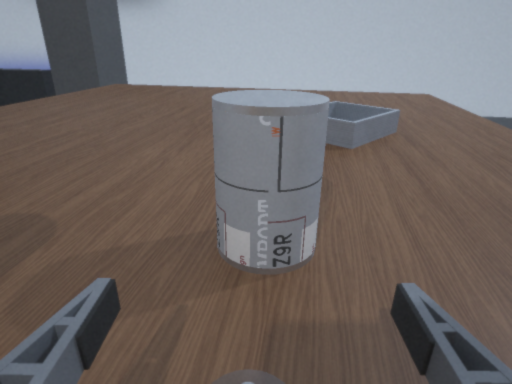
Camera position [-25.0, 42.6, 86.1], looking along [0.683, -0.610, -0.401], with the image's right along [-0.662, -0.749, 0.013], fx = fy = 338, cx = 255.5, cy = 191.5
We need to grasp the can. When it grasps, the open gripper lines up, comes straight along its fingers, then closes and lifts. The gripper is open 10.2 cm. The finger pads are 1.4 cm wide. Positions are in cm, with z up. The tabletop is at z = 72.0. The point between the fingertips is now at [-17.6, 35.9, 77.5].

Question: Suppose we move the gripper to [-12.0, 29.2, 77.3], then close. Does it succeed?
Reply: No.

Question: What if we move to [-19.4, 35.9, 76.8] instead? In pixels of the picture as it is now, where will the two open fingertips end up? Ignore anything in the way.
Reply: [142, 337] and [439, 342]

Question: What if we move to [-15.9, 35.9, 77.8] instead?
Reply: [101, 267] and [354, 271]

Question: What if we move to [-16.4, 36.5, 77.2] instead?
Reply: [92, 290] and [355, 295]

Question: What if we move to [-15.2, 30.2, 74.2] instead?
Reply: [212, 272] and [393, 275]

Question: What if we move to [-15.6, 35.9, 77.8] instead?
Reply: [99, 262] and [347, 266]

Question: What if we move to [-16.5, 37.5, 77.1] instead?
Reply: [65, 305] and [341, 310]
